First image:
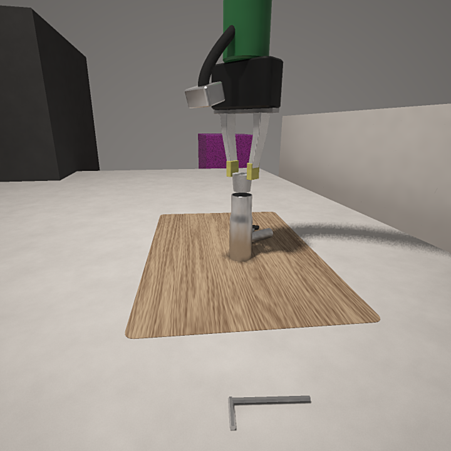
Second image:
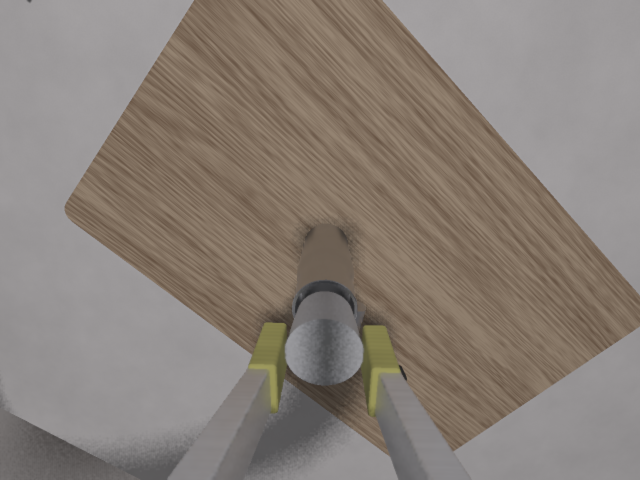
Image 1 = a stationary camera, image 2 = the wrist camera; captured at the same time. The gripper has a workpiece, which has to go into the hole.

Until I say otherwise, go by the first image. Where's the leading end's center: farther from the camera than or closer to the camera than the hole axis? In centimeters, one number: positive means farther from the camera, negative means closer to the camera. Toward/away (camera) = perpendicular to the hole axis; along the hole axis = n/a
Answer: -0.01
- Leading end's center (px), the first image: (241,190)
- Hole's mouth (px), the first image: (241,194)
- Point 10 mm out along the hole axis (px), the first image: (242,188)
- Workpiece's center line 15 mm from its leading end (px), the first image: (242,181)
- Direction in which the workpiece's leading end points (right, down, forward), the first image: [-0.01, 0.95, 0.31]
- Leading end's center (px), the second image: (324,316)
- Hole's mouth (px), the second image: (324,310)
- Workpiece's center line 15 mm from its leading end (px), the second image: (324,334)
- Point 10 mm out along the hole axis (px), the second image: (324,321)
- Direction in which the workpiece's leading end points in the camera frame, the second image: [0.03, -0.29, 0.96]
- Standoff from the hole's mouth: 0.62 cm
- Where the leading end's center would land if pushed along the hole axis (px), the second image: (324,309)
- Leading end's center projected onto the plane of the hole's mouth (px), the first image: (241,194)

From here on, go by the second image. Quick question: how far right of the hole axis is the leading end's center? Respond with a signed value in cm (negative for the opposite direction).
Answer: 0.01
